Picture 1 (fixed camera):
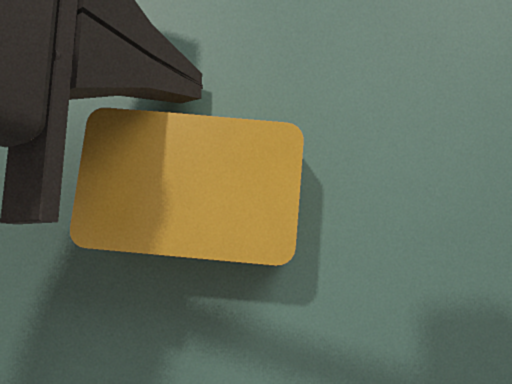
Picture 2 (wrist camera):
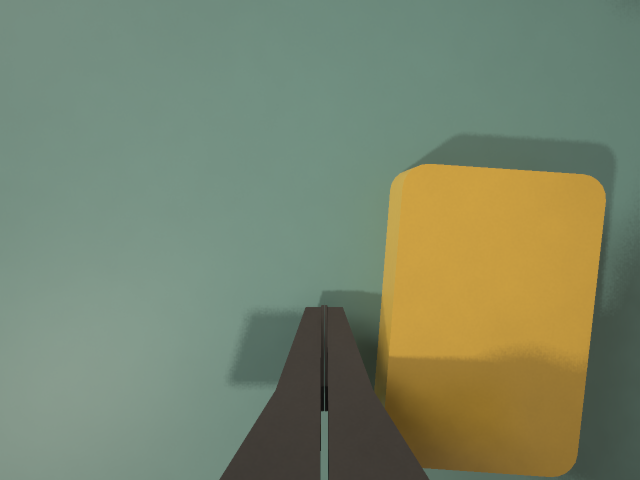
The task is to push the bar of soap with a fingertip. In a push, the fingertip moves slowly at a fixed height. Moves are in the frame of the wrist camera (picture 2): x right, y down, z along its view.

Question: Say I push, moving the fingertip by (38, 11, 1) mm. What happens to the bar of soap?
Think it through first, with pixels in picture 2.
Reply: The push goes from (324, 317) to (440, 352).
In picture 2, it goes mostly right.
The center of mass is at (477, 313). Projected to the push's height, it's at (469, 308).
The push's line passes below the center of mass.
Pushing right, below the center of mass, turns it counterclockwise.
Answer: It slides, and turns counterclockwise by about 30° (seen from above).

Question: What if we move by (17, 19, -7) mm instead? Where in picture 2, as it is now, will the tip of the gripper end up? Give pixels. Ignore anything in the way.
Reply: (378, 383)
